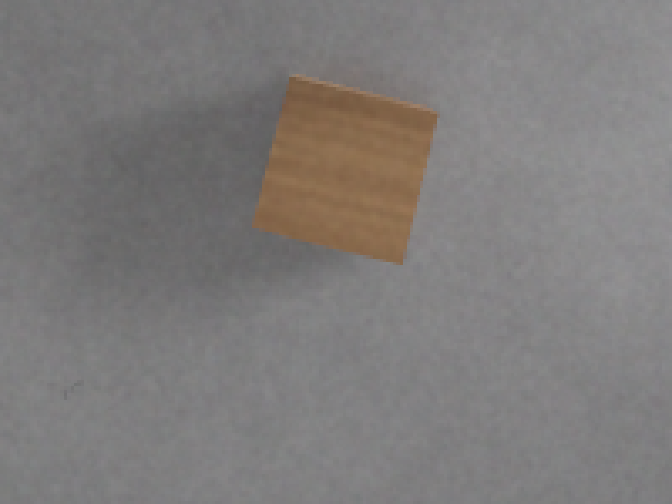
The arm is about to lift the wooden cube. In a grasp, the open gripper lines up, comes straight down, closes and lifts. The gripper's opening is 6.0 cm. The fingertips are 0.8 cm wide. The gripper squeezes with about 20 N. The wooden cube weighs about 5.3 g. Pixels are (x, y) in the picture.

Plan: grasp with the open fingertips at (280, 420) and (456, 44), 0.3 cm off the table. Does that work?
Yes.
